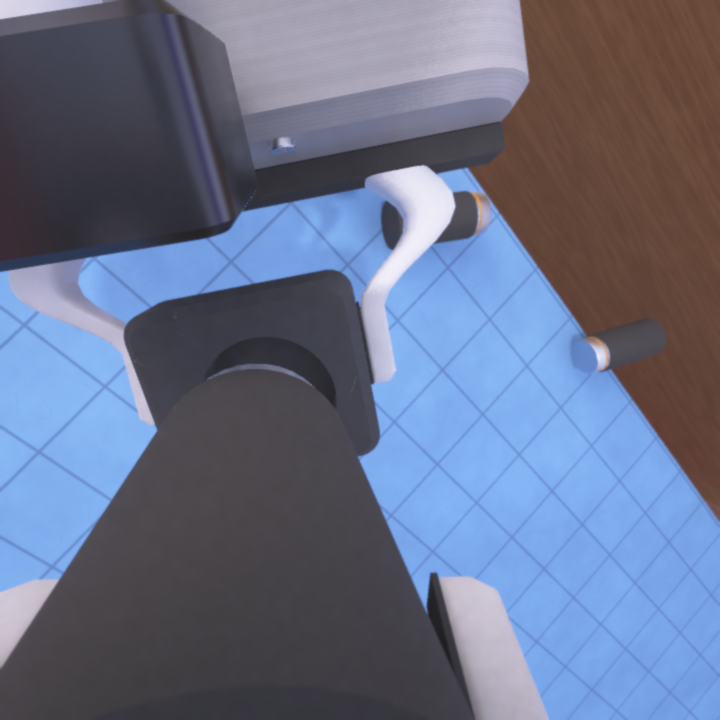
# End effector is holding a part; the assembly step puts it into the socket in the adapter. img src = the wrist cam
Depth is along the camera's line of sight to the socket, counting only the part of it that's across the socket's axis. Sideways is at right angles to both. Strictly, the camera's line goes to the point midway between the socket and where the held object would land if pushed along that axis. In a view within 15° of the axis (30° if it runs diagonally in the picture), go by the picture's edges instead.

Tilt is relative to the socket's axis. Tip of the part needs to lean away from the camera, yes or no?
No
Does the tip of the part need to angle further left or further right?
Further right
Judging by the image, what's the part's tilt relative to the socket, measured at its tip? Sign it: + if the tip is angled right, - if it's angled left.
-5°
